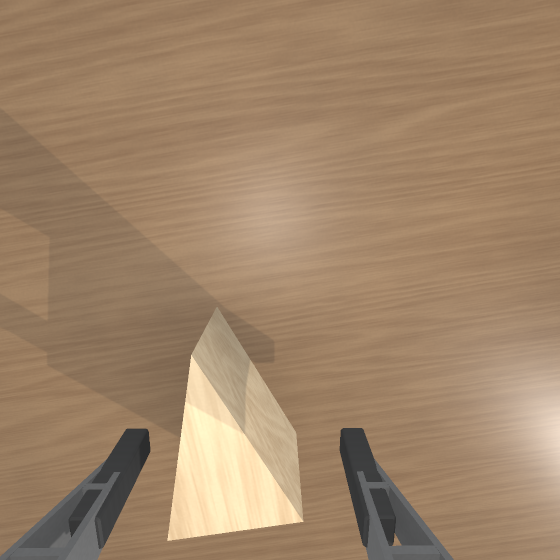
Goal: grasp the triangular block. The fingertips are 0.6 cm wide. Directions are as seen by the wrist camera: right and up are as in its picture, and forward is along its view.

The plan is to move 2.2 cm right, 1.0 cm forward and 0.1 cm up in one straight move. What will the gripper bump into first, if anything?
The triangular block
